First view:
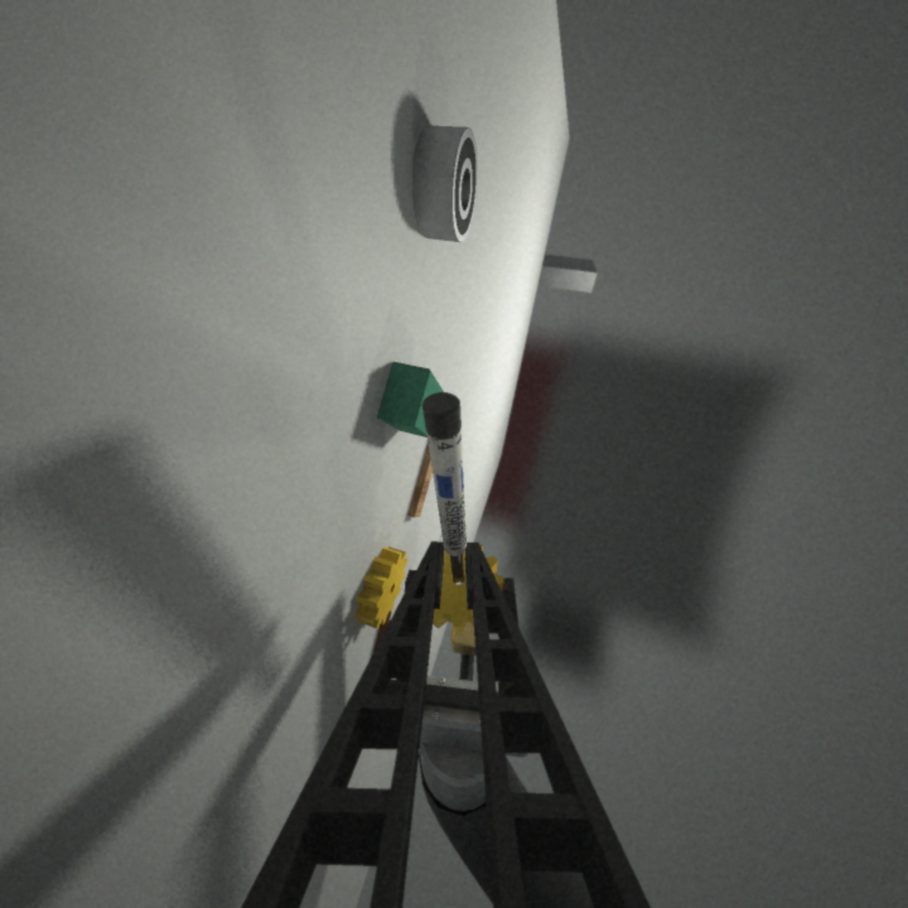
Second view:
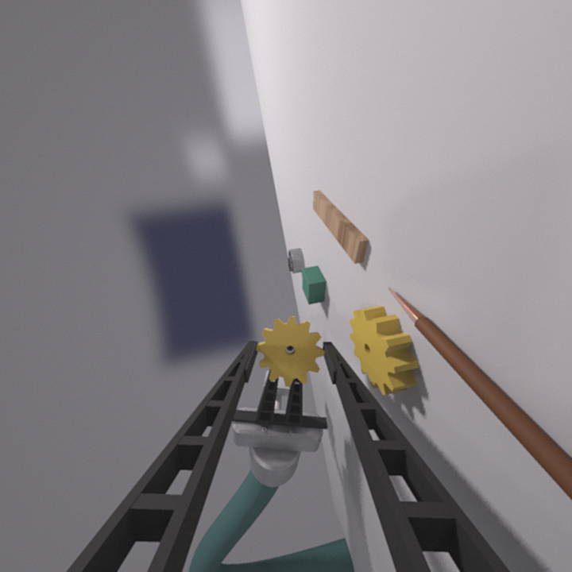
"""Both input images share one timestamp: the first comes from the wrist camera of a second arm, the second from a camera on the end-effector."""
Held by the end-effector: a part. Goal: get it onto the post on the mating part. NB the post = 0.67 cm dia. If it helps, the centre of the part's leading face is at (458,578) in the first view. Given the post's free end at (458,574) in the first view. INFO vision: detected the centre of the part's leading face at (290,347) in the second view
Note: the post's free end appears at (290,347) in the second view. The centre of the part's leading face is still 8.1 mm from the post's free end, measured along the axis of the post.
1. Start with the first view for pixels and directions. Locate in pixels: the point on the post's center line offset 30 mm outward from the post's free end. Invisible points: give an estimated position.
(460,595)

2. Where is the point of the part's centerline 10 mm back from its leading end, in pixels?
(459,585)

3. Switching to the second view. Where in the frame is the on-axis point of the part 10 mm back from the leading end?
(290,349)

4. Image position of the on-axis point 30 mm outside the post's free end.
(290,354)

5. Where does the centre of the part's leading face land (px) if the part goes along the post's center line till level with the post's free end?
(290,346)

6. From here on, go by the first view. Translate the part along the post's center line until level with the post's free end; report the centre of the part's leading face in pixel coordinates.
(458,572)

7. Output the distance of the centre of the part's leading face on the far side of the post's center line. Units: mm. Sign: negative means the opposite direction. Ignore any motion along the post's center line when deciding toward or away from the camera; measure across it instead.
1
